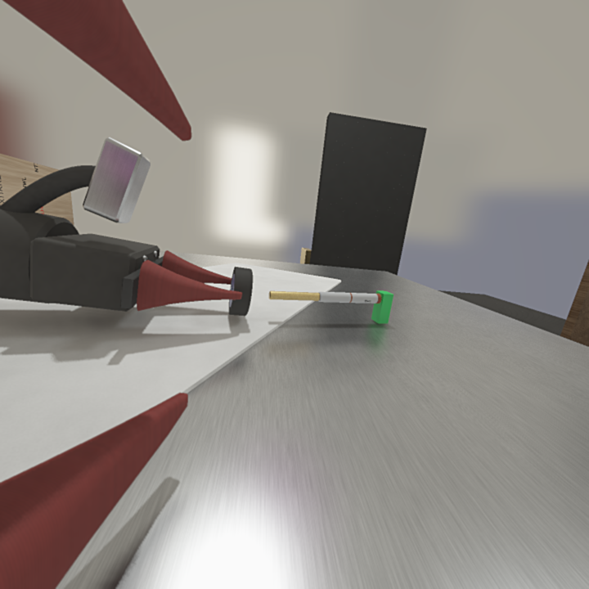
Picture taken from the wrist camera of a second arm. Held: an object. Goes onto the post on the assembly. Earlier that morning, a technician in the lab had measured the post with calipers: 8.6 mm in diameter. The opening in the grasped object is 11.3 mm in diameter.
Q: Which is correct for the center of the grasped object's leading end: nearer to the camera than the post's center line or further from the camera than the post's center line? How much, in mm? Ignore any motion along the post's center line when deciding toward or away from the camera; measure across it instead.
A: Hard to tell from this view: somewhere between 11.0 mm nearer and 10.0 mm further. A closer look or another angle would help.
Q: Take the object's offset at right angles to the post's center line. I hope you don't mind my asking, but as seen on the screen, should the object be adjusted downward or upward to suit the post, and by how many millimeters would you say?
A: Downward, 2.1 mm
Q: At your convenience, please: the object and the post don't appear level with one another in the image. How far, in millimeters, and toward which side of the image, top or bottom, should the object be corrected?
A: Toward the bottom, 2.1 mm
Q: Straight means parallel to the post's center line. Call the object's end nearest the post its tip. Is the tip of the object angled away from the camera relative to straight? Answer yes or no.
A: yes
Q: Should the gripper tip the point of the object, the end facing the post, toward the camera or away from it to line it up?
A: Toward the camera
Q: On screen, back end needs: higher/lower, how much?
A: Lower, 4.6°
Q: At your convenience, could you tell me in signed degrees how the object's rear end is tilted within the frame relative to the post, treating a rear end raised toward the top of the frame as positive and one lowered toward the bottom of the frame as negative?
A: +4.6°
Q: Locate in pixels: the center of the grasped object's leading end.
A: [248, 292]
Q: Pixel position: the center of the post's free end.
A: [269, 295]
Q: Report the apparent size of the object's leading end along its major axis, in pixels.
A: 48 px
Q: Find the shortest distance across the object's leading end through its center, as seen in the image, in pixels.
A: 7 px
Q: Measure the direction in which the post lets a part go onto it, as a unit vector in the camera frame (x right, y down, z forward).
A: [0.96, 0.03, 0.28]
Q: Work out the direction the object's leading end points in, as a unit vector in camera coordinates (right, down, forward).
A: [0.94, 0.11, 0.32]
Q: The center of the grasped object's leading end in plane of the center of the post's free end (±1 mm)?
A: No
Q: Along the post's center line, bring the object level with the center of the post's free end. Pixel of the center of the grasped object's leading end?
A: [269, 293]
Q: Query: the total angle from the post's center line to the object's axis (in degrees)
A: 5.0 deg
